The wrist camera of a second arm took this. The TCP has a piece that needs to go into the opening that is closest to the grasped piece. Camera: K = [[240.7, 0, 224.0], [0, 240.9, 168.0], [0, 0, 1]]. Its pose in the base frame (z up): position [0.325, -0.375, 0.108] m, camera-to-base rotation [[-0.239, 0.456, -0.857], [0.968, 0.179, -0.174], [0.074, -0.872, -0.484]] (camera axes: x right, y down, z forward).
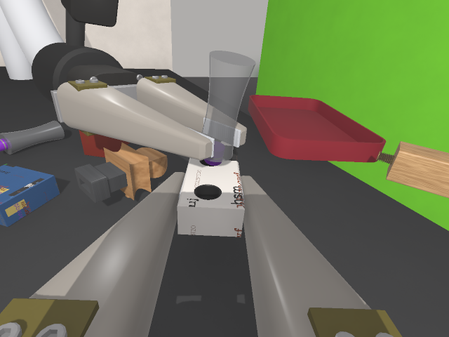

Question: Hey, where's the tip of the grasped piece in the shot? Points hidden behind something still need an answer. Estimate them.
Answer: (213, 160)

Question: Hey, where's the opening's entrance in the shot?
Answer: (210, 161)

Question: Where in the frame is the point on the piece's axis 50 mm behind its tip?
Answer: (231, 65)

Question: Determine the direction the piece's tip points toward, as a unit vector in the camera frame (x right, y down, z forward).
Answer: [-0.18, 0.77, 0.61]

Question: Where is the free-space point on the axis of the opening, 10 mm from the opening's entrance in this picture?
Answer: (211, 144)

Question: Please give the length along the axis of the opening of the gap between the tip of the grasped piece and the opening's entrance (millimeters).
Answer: 1.1 mm

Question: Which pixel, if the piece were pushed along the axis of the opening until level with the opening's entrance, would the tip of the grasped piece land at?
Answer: (212, 162)

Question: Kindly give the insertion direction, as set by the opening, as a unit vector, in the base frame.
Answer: [0.01, 0.00, -1.00]

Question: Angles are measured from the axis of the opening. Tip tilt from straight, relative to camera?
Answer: 10° away from the camera.

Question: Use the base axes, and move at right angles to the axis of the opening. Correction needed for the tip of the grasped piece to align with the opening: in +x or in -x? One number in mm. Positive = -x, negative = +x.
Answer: 0.6

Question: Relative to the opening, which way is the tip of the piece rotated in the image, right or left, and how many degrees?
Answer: Left, 6 degrees

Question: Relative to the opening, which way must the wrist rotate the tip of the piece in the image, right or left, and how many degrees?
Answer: Right, 6 degrees

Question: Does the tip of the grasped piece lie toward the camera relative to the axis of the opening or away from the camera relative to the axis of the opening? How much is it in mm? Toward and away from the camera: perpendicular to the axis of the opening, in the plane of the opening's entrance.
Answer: Toward, 1.0 mm
